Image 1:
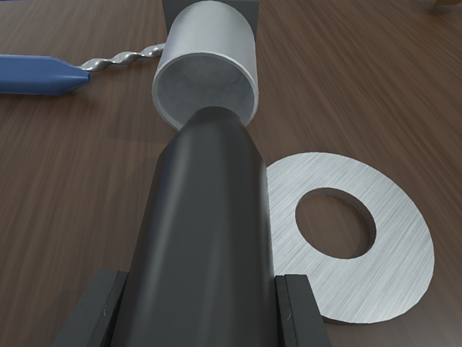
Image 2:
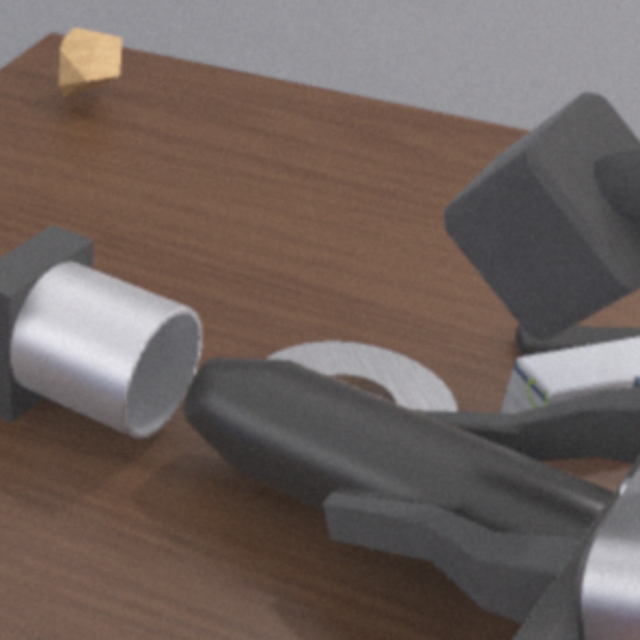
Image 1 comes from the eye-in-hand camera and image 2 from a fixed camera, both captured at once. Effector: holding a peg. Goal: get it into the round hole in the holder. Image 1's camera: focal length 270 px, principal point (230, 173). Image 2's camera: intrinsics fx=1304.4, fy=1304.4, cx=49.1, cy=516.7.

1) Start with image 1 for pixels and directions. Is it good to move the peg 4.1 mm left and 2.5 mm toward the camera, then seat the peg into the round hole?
Yes. It's already straight, so go ahead.
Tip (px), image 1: (215, 129)
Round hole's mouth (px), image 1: (205, 102)
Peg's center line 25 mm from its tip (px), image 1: (210, 195)
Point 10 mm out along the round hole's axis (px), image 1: (203, 123)
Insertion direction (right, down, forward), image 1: [0.02, -0.79, 0.61]
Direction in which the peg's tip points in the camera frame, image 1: [0.03, -0.79, 0.61]
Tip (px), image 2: (203, 390)
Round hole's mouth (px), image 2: (164, 374)
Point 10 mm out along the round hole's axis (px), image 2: (198, 389)
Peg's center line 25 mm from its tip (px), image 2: (291, 428)
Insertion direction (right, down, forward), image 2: [-0.79, -0.41, 0.46]
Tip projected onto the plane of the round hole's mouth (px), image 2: (172, 377)
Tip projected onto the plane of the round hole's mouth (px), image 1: (217, 110)
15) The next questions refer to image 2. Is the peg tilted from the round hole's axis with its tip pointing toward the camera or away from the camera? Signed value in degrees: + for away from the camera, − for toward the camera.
0.3
